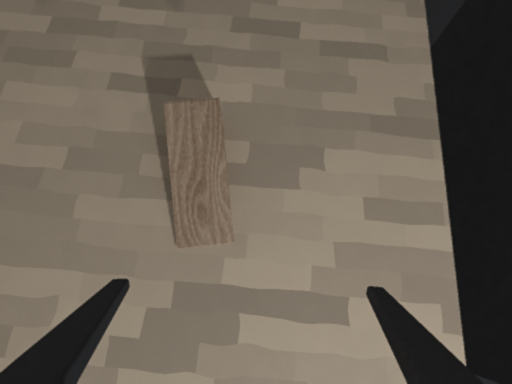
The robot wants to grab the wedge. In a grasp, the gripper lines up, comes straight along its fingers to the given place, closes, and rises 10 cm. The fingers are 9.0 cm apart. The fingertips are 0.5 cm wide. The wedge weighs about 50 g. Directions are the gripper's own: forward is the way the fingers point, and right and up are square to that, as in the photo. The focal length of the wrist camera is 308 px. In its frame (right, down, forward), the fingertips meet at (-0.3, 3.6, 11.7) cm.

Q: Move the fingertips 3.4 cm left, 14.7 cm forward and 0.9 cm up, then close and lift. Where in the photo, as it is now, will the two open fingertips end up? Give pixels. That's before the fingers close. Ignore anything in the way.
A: (155, 155) and (266, 159)

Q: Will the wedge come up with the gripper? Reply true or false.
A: true

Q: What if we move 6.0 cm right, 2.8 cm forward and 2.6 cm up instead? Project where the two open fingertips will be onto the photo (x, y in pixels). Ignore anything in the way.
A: (287, 197) and (492, 204)

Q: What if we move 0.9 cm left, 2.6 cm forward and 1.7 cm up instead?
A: (127, 212) and (333, 219)
